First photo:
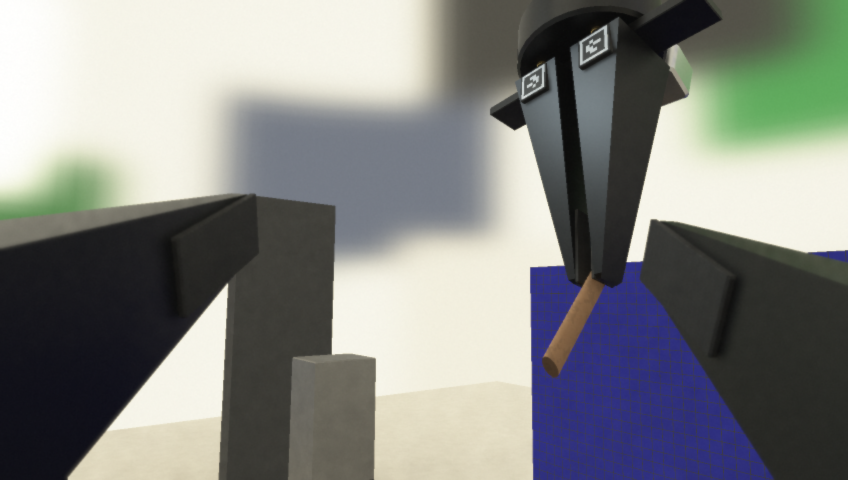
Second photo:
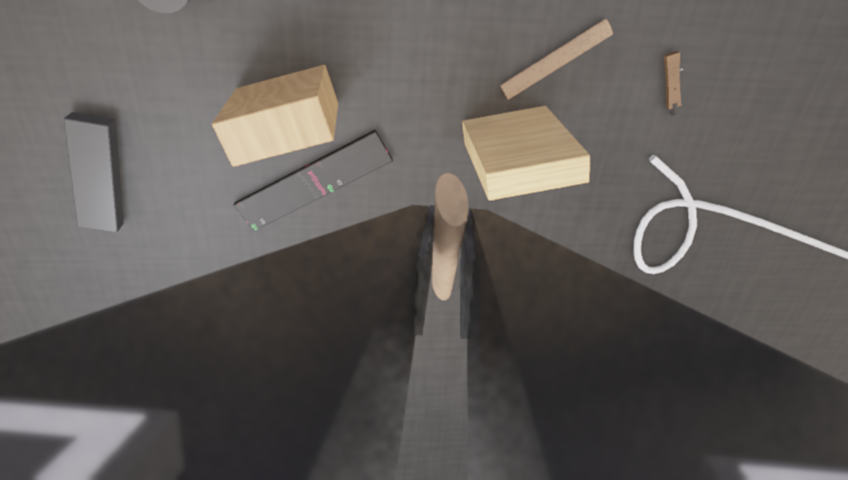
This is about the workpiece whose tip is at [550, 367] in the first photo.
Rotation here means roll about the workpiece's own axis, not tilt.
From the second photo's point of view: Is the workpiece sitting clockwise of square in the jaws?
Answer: no
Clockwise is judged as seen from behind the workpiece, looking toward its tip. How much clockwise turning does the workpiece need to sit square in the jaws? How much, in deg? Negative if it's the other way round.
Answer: +15
